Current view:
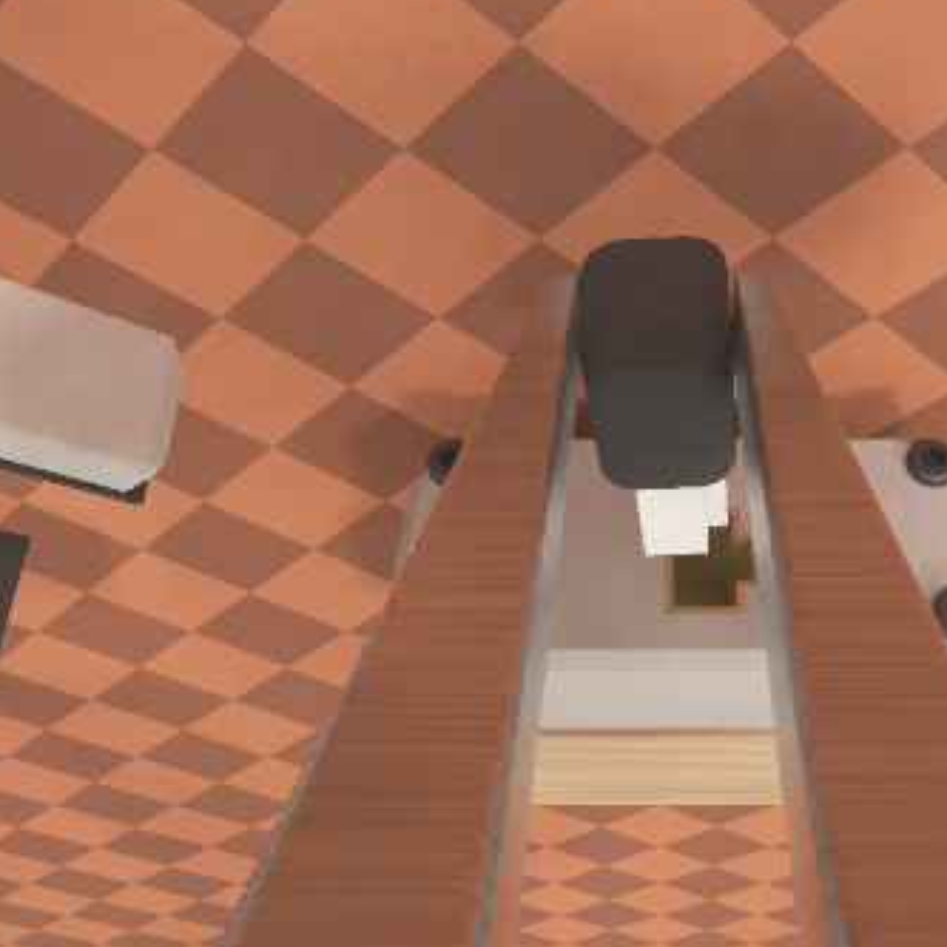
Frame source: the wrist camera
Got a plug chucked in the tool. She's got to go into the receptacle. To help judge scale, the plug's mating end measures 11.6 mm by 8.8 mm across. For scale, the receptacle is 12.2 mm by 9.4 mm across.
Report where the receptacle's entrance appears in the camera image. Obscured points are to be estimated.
(703, 559)
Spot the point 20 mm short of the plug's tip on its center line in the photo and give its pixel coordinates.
(663, 394)
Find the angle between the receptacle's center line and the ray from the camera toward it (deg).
30.7
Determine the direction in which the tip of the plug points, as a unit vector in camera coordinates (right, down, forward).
[0.07, 0.69, 0.72]
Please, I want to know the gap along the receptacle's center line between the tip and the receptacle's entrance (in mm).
10.5
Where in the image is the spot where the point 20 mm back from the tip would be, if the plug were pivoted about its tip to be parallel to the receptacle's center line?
(679, 393)
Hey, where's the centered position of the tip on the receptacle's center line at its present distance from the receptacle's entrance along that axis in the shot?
(706, 508)
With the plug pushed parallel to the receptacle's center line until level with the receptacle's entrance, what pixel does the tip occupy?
(675, 559)
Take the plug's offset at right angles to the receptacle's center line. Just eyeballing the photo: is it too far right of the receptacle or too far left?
It's too far left.
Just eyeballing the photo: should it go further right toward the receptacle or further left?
It should go further right.
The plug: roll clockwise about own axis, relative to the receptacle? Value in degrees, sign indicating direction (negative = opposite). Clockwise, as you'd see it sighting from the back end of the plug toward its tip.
0.0
